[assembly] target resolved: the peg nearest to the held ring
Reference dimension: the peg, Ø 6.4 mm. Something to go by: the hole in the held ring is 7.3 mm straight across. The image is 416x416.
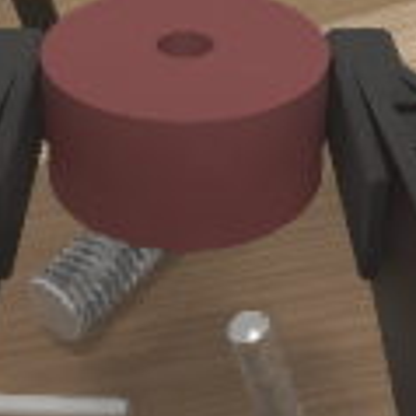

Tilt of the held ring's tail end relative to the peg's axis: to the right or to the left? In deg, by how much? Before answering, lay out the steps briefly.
Bottom at (185, 163)
10 mm back along its center line: (185, 97)
If it were straight, that would be at (161, 99)
The difference has a component of 22.6 px to the right
At about 7.78 px/mm, that's 22.6 / 7.78 = 2.9 mm
Its tail end leans asin(2.9 / 10) = 17° that way, so its bottom points to the left
Final answer: Right, 17°
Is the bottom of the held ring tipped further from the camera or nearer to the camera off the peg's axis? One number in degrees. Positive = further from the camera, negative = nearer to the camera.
7
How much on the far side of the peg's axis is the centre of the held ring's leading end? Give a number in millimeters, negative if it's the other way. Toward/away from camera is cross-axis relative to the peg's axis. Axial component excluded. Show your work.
Bottom at (185, 163), peg at (246, 321)
Gap along the axis ≈ 30.3 mm
Pushed straight on, it lands at (250, 339)
Its miss has a component of 18.3 px nearer to the camera
Scale that way ≈ 4.68 px/mm
Offset = 18.3 / 4.68 = 3.9 mm
Final answer: -3.9
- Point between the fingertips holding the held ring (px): (185, 72)
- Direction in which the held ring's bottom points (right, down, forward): [0.00, 0.92, 0.39]
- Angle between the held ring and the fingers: 90°
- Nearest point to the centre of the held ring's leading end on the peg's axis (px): (182, 148)
